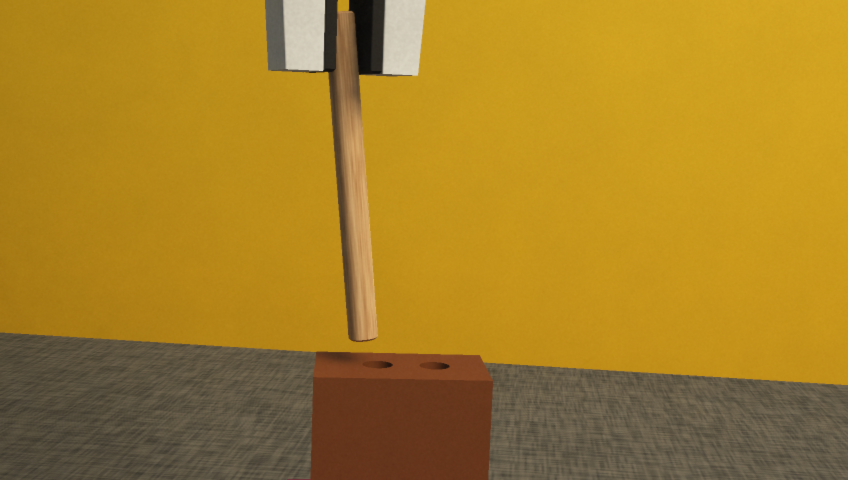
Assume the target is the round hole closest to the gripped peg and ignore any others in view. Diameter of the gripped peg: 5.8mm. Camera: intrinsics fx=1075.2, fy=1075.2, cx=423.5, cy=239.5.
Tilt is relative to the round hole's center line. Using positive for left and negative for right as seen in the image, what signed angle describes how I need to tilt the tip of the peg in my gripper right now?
6°
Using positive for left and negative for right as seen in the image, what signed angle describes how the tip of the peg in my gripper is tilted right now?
-6°
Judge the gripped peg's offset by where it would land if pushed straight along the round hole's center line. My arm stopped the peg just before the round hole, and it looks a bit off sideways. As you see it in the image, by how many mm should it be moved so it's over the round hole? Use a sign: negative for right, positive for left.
-3 mm
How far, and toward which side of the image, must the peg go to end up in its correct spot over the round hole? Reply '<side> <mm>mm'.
right 3mm
